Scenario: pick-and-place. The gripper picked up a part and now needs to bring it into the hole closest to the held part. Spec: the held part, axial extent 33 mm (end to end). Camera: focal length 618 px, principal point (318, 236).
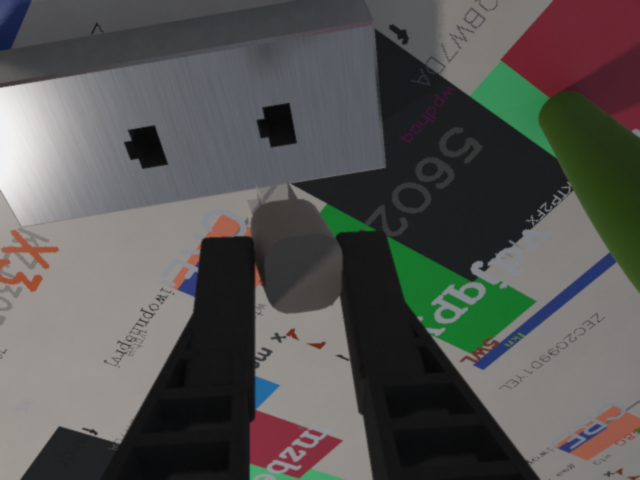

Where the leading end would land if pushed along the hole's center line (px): (269, 117)
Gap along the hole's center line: 41.6 mm
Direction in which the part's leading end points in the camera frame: [-0.23, -0.38, 0.90]

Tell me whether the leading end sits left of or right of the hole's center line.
Left

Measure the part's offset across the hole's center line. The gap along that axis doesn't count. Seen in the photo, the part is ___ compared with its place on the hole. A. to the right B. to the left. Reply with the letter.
B
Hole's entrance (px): (279, 125)

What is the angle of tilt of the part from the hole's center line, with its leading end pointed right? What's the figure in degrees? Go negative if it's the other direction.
-8

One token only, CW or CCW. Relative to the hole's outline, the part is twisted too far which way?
CW

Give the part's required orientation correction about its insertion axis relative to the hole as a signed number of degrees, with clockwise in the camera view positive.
-9°
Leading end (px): (273, 207)
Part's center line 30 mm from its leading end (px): (301, 268)

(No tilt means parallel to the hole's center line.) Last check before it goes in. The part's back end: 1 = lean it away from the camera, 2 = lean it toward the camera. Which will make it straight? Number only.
1
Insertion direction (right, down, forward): [-0.08, -0.62, 0.78]
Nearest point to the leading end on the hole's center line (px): (286, 217)

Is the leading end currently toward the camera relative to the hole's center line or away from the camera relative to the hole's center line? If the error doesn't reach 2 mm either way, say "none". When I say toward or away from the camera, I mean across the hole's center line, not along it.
Toward
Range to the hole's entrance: 16.9 cm
